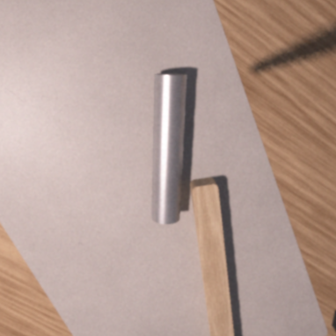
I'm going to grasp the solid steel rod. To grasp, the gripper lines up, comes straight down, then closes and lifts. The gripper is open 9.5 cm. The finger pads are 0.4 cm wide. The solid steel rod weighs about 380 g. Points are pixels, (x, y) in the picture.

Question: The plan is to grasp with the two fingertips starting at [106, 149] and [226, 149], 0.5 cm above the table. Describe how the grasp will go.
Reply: It's held firmly, and lifts cleanly.
